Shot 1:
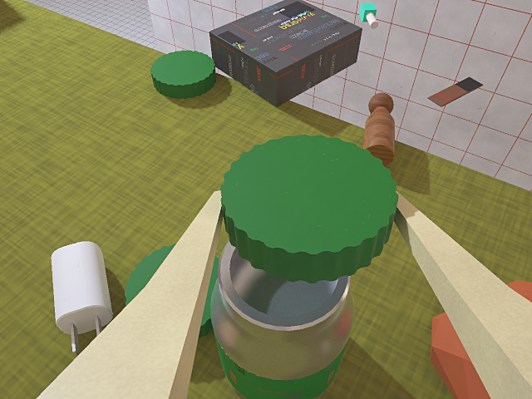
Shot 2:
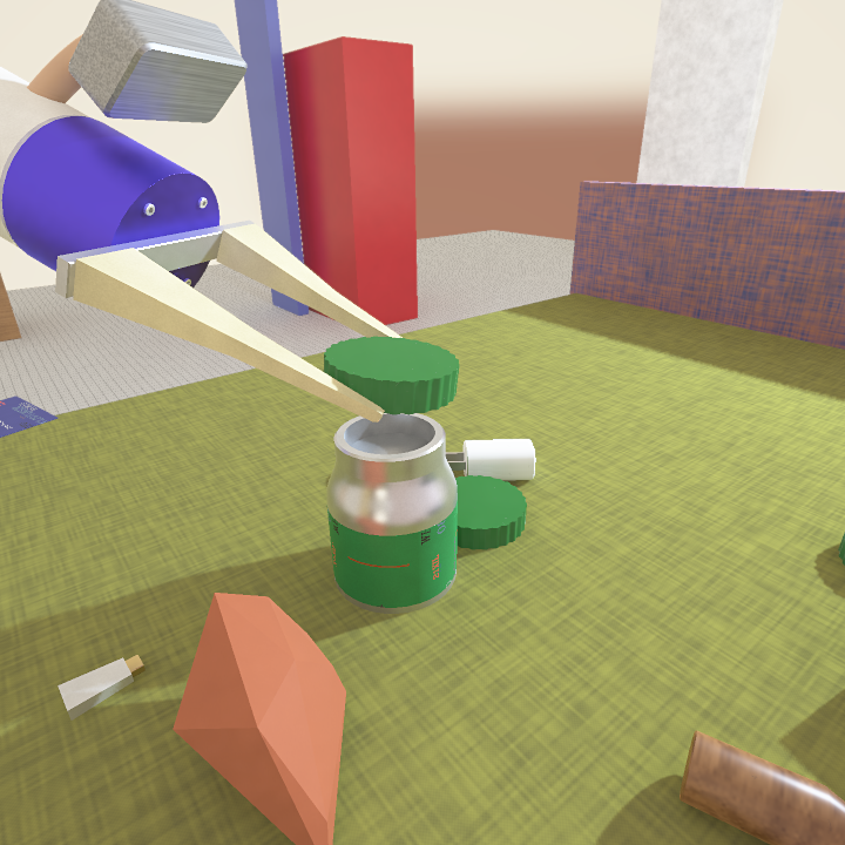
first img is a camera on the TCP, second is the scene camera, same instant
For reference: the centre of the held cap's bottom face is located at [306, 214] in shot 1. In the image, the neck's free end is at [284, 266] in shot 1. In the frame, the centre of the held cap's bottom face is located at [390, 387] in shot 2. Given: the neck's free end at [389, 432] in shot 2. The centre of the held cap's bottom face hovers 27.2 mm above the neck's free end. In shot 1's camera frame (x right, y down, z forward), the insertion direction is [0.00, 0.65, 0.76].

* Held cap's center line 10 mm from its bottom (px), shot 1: [307, 194]
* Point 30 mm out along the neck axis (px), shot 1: [286, 220]
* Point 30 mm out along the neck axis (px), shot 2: [387, 374]
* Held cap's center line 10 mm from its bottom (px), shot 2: [391, 366]
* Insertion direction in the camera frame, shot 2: [0.01, 0.90, 0.43]
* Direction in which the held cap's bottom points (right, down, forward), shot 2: [-0.09, 0.90, 0.43]
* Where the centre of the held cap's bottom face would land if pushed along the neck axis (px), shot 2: [392, 440]
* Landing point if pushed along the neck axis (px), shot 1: [302, 256]

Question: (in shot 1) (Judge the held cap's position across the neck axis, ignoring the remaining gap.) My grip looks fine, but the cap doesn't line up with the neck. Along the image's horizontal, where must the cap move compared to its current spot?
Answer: To the left of it.

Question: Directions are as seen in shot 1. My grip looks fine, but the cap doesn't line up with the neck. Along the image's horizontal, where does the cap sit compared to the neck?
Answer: To the right of it.

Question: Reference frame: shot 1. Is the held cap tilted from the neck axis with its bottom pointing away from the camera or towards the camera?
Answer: Towards

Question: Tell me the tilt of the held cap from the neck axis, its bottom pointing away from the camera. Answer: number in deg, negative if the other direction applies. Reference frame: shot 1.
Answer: -5.1

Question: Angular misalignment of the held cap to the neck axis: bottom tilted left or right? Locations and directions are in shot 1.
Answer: Right

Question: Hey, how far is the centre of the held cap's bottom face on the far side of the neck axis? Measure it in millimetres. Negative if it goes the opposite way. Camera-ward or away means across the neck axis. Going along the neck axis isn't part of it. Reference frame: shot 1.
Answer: +5.3

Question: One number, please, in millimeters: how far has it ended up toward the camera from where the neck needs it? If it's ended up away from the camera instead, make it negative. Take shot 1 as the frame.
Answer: -5.3 mm
